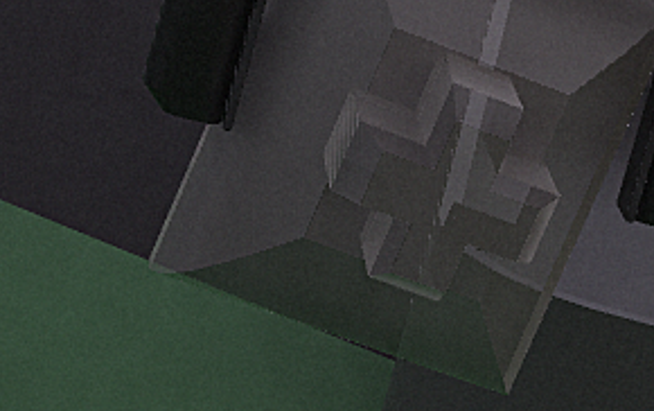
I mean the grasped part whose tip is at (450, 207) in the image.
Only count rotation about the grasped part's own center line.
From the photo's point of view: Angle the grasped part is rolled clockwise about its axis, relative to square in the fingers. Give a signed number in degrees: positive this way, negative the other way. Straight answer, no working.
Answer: +8

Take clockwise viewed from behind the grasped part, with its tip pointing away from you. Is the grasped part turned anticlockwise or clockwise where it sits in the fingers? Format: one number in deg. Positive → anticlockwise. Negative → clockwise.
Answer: +8
